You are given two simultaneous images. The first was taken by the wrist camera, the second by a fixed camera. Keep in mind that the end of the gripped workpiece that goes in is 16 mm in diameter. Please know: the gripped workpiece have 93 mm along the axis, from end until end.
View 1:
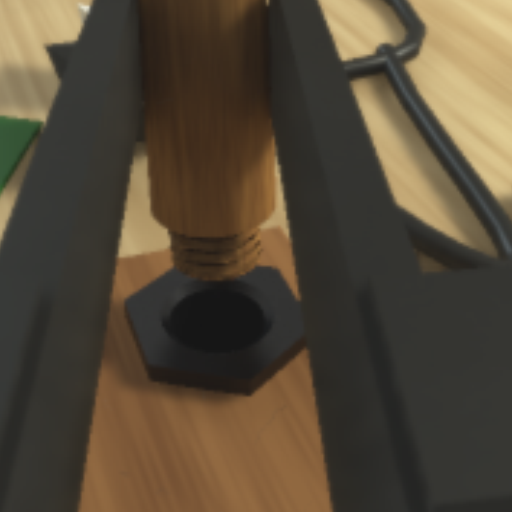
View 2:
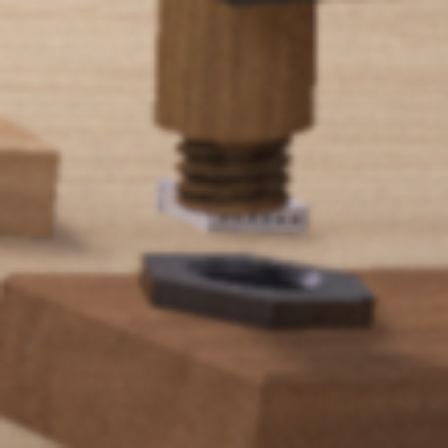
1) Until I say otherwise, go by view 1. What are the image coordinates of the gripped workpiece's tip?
(216, 257)
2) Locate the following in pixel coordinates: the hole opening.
(217, 314)
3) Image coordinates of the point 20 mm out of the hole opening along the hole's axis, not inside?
(218, 228)
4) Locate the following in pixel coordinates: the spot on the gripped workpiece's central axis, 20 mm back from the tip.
(210, 157)
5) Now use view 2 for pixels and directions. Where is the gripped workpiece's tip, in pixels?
(232, 203)
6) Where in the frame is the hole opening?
(256, 275)
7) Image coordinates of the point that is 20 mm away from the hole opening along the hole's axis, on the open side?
(275, 126)
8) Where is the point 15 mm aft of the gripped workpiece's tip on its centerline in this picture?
(234, 92)
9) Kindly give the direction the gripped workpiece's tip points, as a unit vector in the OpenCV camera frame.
[0.02, 0.96, 0.28]
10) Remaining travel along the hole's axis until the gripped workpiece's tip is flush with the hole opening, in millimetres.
9 mm
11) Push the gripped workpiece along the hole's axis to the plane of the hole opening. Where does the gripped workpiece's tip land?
(223, 273)
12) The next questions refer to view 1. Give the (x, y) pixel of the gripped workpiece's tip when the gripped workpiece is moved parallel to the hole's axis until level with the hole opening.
(215, 296)
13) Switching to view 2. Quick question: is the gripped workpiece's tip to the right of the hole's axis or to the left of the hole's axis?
Left
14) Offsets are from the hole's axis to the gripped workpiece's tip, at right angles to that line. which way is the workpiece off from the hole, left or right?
left
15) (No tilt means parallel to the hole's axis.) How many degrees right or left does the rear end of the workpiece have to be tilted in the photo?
6° right.
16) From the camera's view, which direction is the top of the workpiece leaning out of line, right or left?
Left
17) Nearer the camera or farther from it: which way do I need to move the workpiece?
Farther from it.
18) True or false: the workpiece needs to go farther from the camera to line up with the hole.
True
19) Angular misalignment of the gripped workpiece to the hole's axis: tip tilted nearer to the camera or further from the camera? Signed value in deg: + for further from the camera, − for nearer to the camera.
5
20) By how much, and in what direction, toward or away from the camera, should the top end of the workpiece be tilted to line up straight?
5° away from the camera
